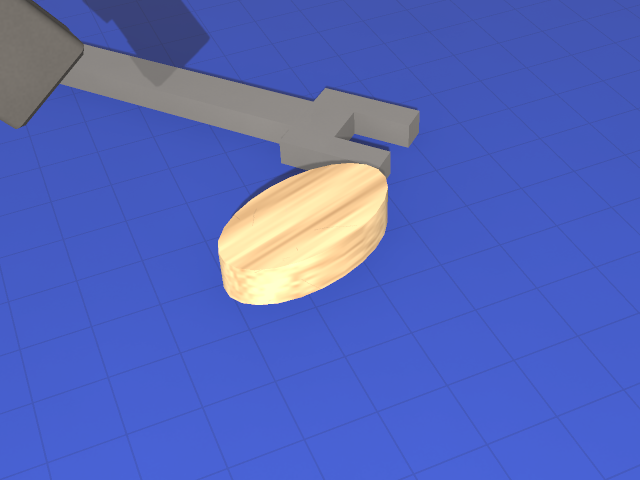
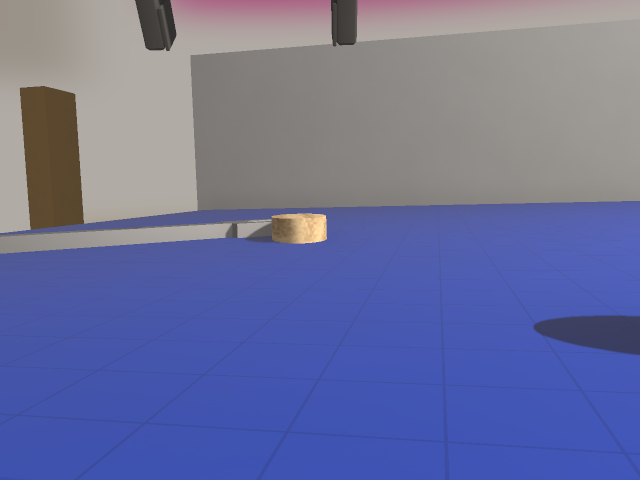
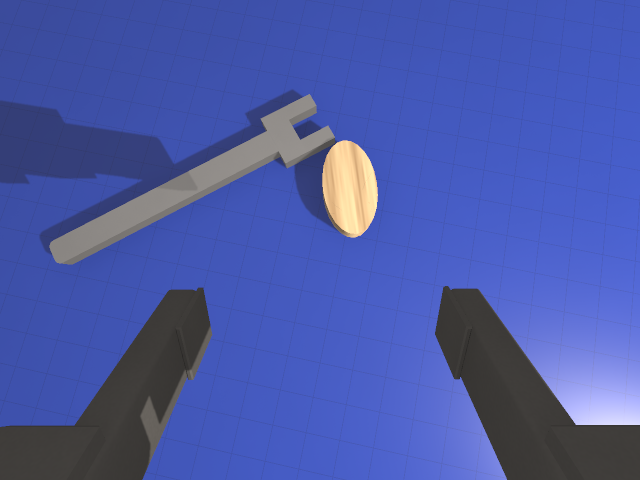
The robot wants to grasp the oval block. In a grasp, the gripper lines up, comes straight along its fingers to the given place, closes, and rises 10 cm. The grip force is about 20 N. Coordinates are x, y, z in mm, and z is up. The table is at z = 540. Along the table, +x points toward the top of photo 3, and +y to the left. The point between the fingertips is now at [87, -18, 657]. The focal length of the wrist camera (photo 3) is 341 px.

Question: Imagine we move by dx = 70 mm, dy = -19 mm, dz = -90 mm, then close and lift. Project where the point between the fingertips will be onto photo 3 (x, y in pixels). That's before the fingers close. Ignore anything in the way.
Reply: [351, 195]

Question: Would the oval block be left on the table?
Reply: Yes.

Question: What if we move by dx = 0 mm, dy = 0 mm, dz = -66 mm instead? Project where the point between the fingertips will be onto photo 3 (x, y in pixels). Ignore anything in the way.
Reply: [323, 304]

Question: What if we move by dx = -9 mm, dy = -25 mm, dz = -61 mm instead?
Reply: [369, 321]

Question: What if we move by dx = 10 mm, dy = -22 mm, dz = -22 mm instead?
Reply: [372, 286]

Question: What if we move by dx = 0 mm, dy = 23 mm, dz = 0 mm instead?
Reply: [262, 310]
